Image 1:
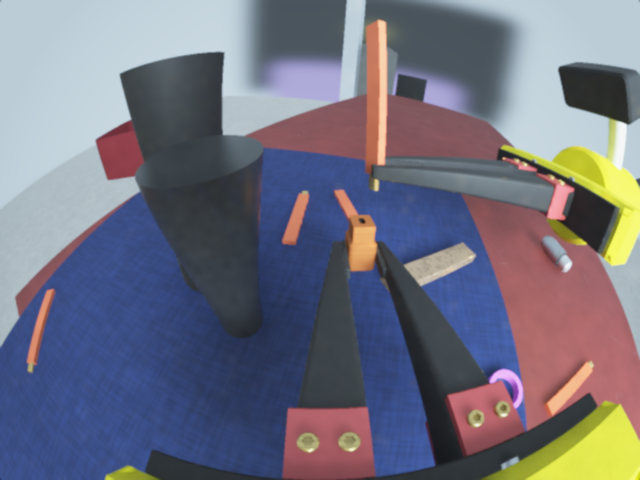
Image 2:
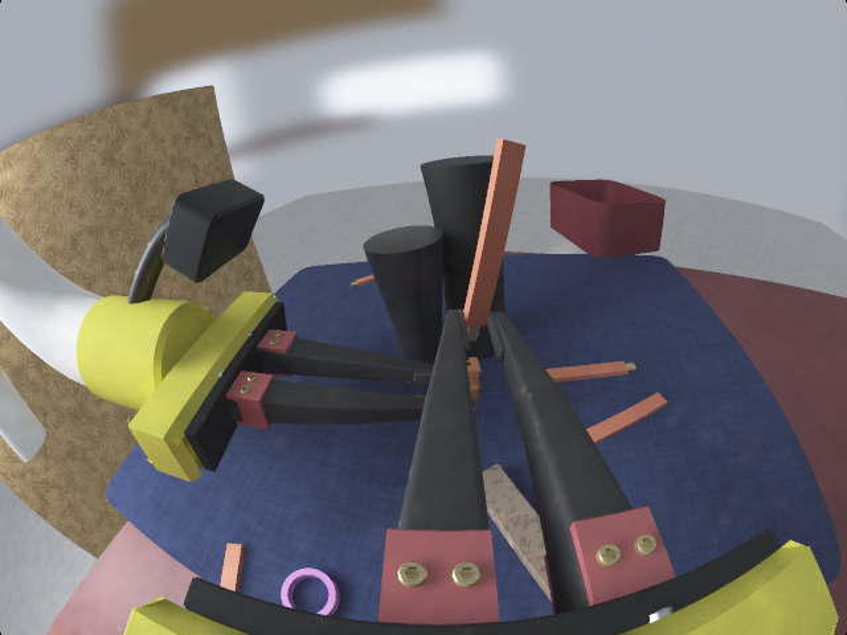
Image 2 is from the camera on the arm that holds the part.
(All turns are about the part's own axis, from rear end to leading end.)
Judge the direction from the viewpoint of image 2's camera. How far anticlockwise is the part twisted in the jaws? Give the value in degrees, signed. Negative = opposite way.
+24
